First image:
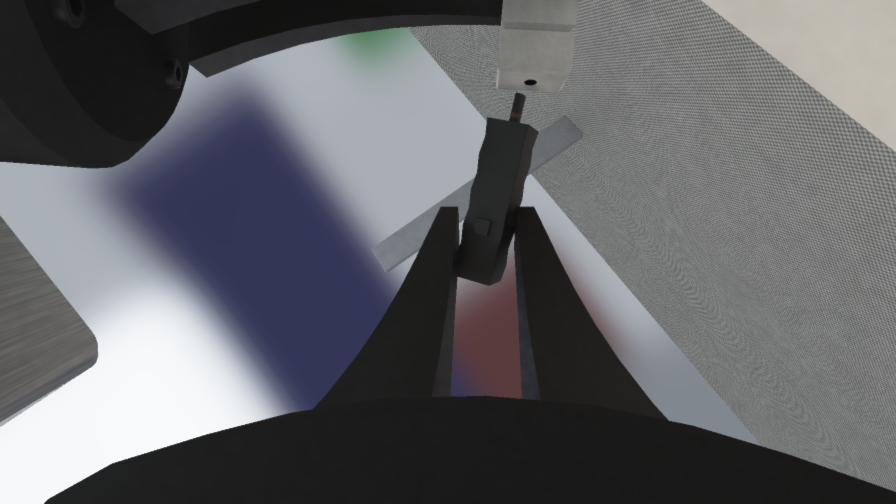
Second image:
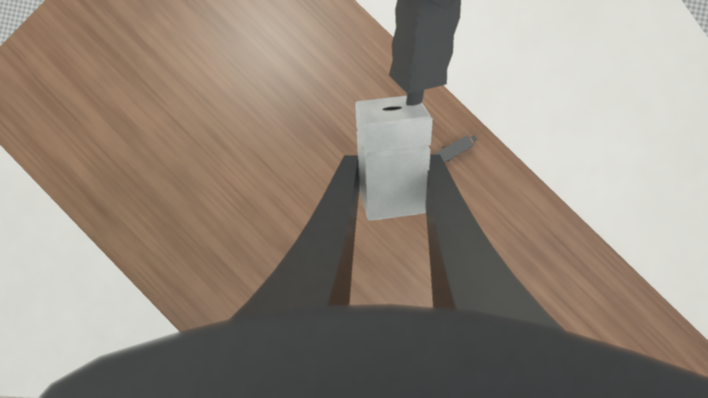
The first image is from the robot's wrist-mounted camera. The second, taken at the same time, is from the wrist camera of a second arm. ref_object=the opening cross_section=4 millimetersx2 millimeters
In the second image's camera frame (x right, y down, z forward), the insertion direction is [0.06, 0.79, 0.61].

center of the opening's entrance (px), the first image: (530, 82)
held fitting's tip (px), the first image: (520, 94)
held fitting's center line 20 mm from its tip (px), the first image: (493, 212)
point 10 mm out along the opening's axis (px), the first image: (524, 146)
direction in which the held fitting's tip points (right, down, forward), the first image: [0.21, -0.96, -0.15]
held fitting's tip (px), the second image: (414, 103)
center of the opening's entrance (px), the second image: (392, 108)
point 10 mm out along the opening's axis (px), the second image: (392, 57)
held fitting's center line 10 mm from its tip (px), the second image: (421, 53)
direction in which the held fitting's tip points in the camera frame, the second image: [-0.01, 0.70, 0.71]
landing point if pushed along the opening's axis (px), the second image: (413, 108)
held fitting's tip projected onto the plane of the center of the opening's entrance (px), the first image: (521, 87)

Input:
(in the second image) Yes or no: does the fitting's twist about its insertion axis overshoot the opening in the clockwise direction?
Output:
No

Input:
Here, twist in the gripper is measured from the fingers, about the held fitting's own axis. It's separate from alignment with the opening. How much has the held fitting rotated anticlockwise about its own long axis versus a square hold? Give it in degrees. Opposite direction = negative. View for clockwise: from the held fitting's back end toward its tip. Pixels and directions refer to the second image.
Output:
16.5

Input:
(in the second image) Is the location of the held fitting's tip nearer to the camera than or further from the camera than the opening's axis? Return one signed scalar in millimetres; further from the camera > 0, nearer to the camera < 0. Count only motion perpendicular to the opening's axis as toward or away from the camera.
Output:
0

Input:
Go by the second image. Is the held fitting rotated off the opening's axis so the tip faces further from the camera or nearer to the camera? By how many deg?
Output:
7.1° further

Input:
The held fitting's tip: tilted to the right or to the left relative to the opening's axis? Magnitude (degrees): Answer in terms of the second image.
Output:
4.9° left

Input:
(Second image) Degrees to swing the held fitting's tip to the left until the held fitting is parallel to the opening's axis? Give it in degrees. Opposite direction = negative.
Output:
-4.9
